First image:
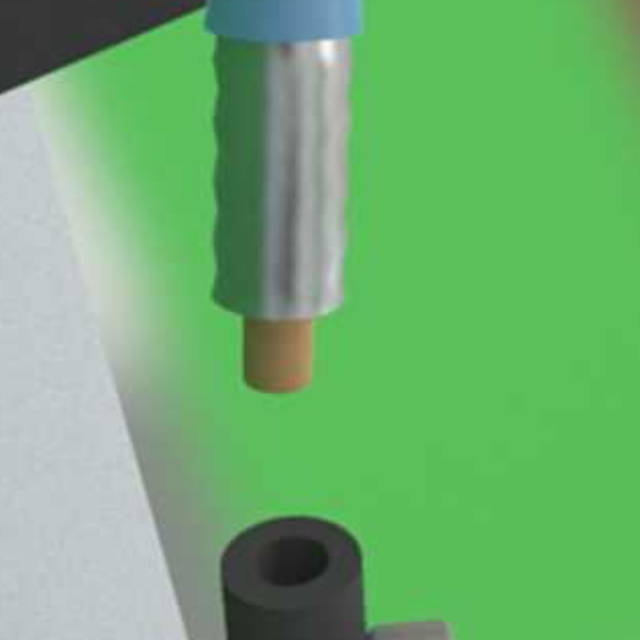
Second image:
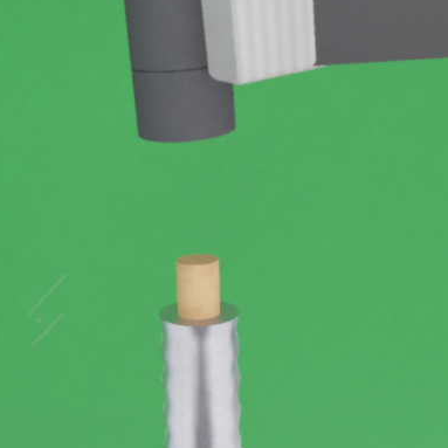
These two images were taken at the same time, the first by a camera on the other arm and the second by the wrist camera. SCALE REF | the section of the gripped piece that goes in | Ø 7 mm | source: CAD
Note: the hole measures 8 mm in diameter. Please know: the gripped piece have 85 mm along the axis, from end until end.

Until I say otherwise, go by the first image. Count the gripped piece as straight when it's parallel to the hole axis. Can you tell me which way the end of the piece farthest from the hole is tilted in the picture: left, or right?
Right
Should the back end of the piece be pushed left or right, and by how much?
Left, 5°
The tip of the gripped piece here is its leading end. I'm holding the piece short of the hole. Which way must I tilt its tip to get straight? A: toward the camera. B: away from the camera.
B
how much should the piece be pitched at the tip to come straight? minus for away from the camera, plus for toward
-6°
